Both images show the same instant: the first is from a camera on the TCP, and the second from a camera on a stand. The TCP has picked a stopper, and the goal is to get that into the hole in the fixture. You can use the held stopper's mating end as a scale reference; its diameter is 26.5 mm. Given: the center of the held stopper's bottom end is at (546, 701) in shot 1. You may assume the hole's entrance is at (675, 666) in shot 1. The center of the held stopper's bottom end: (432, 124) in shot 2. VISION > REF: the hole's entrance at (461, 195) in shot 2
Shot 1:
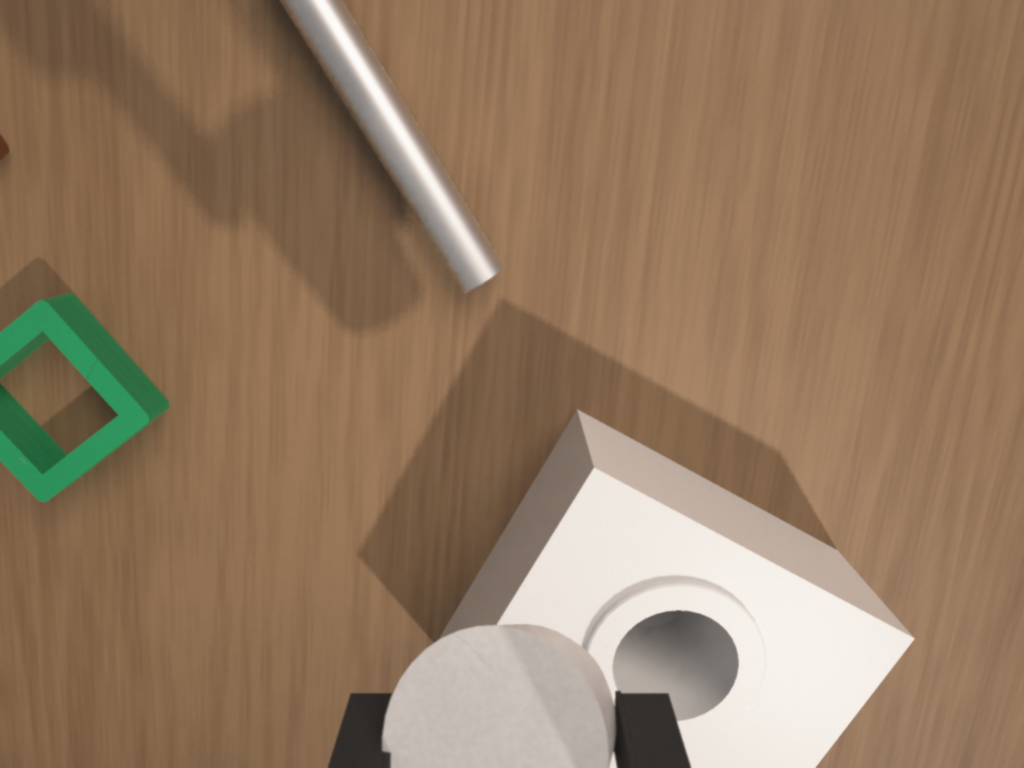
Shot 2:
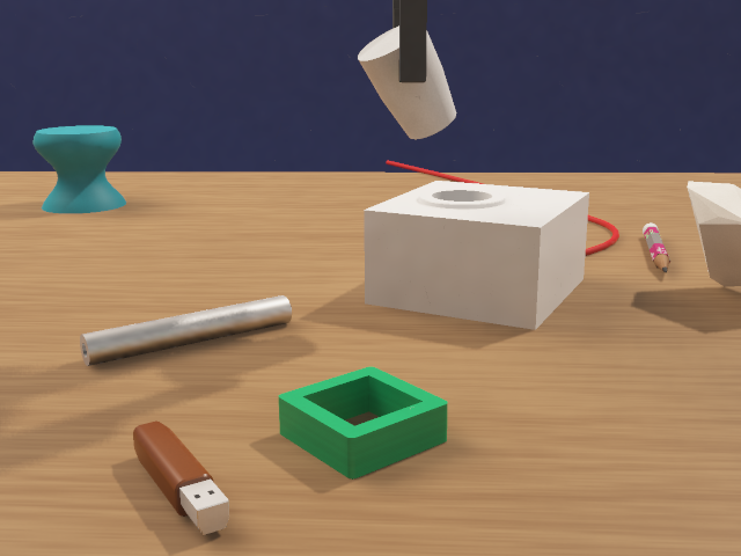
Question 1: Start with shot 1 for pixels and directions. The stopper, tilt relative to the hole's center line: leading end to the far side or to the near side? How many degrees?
30° to the far side
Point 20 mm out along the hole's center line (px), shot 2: (463, 150)
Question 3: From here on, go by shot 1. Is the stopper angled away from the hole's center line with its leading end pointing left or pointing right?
Right
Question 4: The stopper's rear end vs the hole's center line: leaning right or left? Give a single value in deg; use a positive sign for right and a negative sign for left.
-7
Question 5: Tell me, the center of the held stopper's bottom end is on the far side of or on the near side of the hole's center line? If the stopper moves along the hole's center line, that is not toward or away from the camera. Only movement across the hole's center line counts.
Near side
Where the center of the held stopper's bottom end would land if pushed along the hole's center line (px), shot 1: (538, 594)
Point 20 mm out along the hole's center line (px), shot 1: (696, 729)
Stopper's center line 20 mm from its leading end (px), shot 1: (521, 721)
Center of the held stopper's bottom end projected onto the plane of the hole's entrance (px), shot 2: (430, 209)
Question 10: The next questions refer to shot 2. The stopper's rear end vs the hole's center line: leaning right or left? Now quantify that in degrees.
25° left
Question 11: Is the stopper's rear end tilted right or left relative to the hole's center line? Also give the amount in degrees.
25° left
